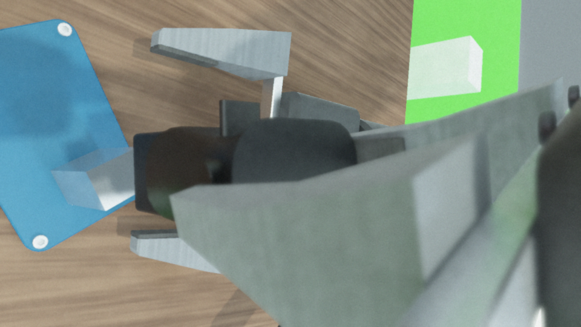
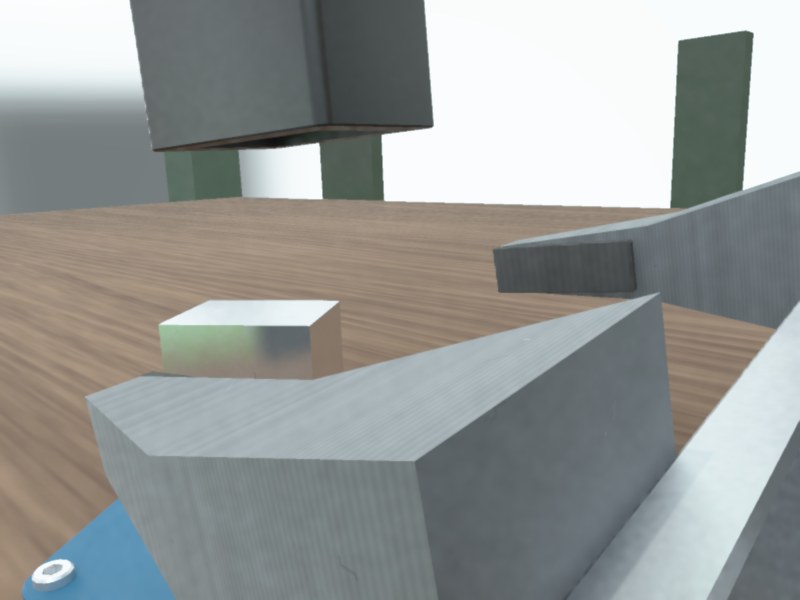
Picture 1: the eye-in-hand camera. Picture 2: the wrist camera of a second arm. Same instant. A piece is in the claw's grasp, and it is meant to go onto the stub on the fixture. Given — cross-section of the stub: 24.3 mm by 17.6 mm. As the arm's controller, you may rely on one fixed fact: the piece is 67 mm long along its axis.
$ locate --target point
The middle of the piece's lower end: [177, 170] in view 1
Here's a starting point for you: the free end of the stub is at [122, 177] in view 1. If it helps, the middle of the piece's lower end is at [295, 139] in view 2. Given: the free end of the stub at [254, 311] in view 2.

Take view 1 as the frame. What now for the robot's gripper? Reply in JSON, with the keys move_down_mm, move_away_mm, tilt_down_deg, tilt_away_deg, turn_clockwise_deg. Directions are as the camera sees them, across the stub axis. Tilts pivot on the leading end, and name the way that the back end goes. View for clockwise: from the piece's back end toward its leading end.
{"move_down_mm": 3.8, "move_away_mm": -8.4, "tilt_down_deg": -1, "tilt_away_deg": 3, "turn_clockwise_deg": -23}

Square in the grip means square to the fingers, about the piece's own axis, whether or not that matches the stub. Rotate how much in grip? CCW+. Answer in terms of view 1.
+12°

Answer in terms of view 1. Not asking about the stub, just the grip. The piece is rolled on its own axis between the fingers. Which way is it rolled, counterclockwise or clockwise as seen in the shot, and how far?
Clockwise, 12°
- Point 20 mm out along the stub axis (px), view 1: [147, 179]
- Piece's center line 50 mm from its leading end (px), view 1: [263, 174]
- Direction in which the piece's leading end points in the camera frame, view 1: [-0.71, -0.01, 0.71]
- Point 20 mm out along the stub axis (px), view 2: [244, 188]
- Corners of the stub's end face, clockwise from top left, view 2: [158, 324], [209, 300], [339, 300], [309, 325]
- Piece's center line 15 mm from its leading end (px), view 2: [283, 36]
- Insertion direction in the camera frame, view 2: [0.04, 0.98, 0.21]
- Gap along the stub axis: 27.1 mm
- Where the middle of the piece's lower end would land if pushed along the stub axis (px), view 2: [306, 313]
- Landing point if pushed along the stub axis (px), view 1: [142, 169]
